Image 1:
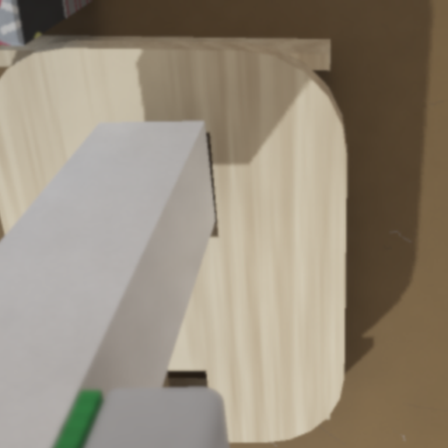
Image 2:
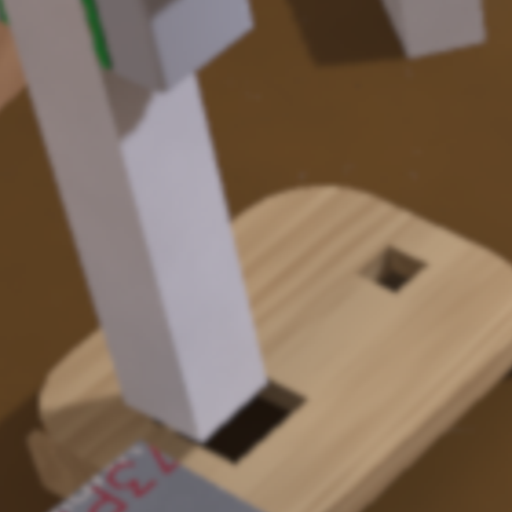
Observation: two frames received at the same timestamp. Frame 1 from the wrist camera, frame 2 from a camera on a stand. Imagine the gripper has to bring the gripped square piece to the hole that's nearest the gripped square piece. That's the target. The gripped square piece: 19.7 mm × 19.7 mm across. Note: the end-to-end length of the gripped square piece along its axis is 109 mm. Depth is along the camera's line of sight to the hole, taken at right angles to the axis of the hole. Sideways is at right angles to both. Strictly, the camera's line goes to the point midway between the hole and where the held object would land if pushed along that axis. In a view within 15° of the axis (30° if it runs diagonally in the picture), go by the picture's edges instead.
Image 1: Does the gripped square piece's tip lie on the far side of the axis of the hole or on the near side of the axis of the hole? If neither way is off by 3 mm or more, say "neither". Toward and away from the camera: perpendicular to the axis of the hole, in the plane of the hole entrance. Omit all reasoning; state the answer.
Near side
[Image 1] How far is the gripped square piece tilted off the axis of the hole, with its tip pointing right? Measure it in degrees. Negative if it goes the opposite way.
0
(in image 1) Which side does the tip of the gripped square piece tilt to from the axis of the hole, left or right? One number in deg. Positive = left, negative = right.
0
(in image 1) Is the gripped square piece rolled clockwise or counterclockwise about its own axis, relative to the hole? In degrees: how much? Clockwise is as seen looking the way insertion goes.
Counterclockwise, 1°
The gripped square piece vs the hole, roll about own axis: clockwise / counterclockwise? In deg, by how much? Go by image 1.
Counterclockwise, 1°
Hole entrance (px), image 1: (160, 186)
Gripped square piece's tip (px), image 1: (159, 173)
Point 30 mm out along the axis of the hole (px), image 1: (129, 246)
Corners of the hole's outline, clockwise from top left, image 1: (96, 130), (210, 132), (218, 237), (114, 236)
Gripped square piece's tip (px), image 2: (196, 393)
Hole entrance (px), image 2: (230, 409)
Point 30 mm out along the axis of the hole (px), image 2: (202, 299)
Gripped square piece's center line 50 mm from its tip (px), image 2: (143, 197)
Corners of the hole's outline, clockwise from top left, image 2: (151, 420), (226, 356), (309, 399), (235, 465)
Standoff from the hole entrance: 8.3 mm
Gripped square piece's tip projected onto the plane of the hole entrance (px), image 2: (204, 422)
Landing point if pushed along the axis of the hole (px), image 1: (167, 159)
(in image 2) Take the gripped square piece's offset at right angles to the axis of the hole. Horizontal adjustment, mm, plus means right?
5.7 mm
